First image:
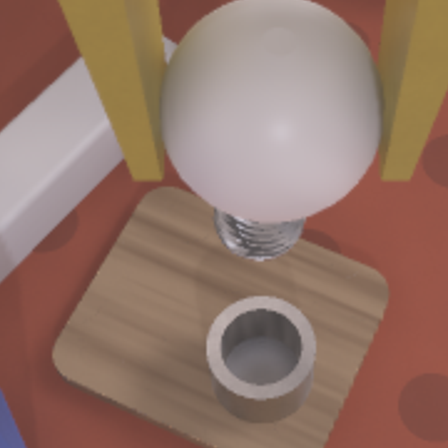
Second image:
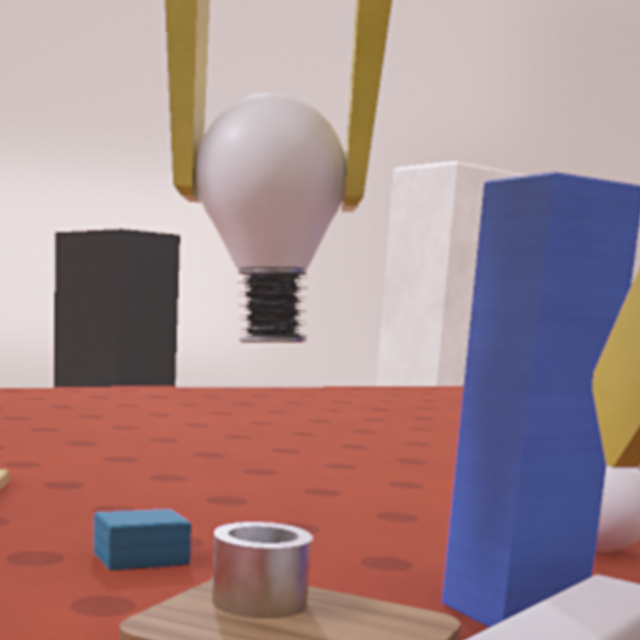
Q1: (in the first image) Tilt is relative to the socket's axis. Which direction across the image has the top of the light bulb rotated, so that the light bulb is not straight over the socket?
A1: Right
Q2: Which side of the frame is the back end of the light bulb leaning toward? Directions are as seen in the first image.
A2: Right
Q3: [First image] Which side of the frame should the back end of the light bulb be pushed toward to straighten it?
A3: Left
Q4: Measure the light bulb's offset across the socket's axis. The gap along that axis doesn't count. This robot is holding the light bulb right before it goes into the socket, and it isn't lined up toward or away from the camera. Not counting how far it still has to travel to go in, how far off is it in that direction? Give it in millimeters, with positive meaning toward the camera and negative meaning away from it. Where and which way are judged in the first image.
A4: -4.8 mm
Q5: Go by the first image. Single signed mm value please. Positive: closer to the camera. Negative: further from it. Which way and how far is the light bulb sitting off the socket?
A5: -4.8
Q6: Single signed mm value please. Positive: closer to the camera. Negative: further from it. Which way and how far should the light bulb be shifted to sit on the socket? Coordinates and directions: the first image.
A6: 4.8
